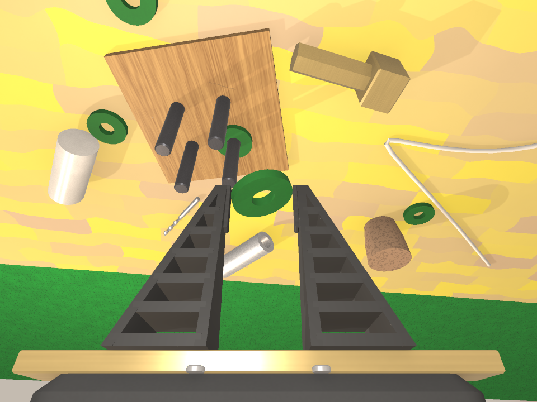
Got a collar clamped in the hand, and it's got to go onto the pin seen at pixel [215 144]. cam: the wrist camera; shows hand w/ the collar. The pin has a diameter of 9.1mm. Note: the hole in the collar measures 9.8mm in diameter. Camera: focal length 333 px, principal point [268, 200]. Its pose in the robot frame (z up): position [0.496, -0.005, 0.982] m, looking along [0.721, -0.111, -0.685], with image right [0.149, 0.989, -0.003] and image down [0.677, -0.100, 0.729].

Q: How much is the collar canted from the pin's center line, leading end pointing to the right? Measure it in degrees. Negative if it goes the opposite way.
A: -16.5

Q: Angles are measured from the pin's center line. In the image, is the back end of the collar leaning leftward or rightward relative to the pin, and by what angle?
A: Rightward, 16.5°

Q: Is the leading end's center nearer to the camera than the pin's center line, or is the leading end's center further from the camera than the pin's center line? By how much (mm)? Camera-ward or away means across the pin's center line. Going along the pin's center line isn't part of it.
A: 15 mm nearer

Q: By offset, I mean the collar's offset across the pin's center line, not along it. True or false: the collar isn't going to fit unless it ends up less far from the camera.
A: False

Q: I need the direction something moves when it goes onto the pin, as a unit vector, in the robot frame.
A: [0.00, 0.00, -1.00]

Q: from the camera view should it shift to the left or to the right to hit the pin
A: to the left

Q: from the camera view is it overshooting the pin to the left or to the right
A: to the right

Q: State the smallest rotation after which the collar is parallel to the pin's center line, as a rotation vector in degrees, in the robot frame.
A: [15, -8, 0]

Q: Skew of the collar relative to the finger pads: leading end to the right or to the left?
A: left

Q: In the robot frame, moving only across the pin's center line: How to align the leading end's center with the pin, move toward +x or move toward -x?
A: +x

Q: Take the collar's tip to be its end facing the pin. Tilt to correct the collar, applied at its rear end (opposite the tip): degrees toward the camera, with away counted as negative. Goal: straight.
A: 3.1°

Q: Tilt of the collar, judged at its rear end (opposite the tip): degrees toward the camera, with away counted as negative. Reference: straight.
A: -3.1°
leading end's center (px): [260, 190]
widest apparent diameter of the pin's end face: 14 px
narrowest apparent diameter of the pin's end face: 11 px
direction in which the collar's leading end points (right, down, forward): [-0.27, -0.76, 0.59]
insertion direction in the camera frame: [0.00, -0.73, 0.68]

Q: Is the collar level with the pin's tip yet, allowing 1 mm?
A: no
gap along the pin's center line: 47 mm
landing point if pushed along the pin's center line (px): [262, 126]
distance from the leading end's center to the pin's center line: 28 mm
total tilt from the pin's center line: 16.8 degrees
